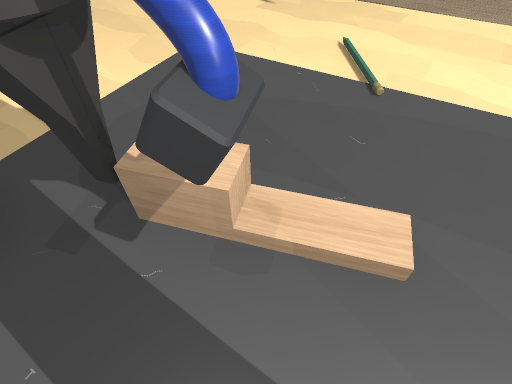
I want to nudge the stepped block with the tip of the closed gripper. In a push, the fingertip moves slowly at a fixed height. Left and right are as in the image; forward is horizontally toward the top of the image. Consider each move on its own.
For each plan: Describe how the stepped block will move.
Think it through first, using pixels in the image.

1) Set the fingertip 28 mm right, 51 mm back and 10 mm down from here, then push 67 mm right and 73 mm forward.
Center of mass: [229, 197]
Path: [136, 258] to [257, 166]
Looking along the push, its line passes 12 mm left of the center of mass.
Pushing on the left turns it clockwise.
Answer: It slides, and turns clockwise by about 30° (seen from above).

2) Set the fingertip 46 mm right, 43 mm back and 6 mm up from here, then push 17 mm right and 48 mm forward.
Center of mass: [229, 197]
Path: [165, 230] to [207, 167]
Looking along the push, its line passes 20 mm left of the center of mass.
Pushing on the left turns it clockwise.
Answer: It slides, and turns clockwise by about 20° (seen from above).

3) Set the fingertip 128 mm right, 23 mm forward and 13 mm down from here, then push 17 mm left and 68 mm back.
Center of mass: [229, 197]
Path: [304, 168] to [287, 252]
Looking along the push, its line passes 41 mm left of the center of mass.
Pushing on the left turns it clockwise.
Answer: It slides, and turns clockwise by about 30° (seen from above).
